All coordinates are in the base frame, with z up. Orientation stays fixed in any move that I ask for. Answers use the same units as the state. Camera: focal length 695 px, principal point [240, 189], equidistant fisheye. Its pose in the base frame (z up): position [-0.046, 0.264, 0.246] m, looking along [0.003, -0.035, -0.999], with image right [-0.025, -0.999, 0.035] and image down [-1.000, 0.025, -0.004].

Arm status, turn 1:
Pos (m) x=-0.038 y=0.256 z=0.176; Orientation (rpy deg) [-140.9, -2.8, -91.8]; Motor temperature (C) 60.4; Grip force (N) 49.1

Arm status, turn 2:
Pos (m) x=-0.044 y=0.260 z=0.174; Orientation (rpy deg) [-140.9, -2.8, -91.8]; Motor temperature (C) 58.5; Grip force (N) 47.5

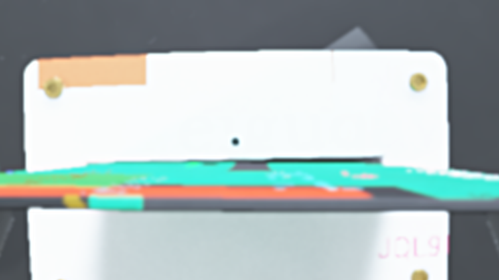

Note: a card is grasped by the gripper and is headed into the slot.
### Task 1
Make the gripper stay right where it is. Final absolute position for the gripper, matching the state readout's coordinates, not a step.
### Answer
x=-0.044 y=0.260 z=0.174
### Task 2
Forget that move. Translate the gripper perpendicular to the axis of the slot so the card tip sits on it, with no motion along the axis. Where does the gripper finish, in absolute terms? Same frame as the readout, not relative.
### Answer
x=-0.044 y=0.263 z=0.174
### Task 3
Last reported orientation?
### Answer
[-140.9, -2.8, -91.8]
